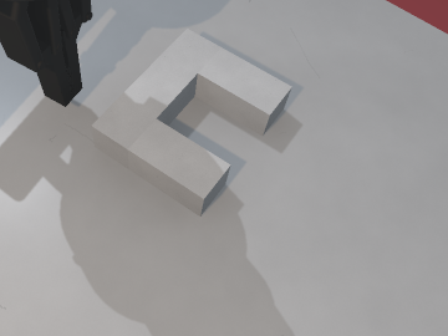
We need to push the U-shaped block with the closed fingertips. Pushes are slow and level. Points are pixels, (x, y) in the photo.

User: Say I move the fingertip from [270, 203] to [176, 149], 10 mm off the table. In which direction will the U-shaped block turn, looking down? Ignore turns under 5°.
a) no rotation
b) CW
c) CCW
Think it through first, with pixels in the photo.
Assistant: In the photo, it goes mostly left.
The center of mass is at [185, 112].
The push's line passes below the center of mass.
Pushing left, below the center of mass, turns it clockwise.
Answer: b
